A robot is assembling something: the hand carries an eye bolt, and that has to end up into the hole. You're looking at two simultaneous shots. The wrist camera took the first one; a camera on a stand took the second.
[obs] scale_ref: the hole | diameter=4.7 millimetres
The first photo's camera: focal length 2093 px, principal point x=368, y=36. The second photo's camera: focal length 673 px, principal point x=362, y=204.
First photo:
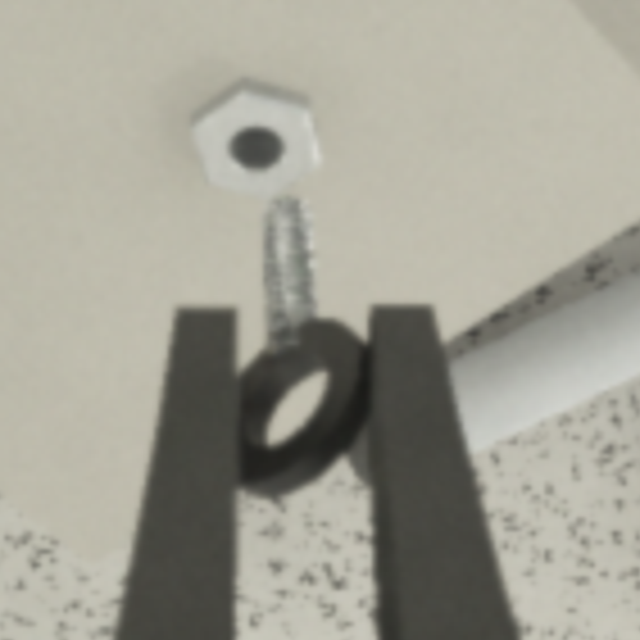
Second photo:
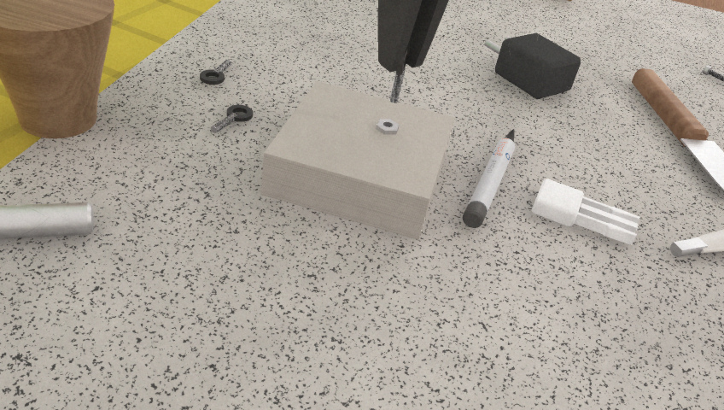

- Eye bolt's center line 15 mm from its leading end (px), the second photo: x=400, y=72
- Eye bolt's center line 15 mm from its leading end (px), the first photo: x=293, y=346
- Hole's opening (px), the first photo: x=256, y=149
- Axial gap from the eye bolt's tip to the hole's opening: 10.8 mm

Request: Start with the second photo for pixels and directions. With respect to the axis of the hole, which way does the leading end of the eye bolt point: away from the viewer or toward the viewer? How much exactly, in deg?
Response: 0 deg
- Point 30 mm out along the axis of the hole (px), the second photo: x=399, y=66

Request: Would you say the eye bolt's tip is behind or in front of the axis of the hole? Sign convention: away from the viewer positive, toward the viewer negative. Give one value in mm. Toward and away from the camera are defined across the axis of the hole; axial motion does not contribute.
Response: +2.9

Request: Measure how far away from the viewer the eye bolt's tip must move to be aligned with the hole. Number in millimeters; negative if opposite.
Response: -2.9
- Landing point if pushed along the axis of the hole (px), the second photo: x=389, y=121
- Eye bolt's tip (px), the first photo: x=287, y=214
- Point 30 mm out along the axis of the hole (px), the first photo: x=258, y=403
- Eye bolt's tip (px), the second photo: x=393, y=101
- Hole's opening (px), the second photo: x=388, y=124
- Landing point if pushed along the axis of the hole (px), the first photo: x=284, y=132
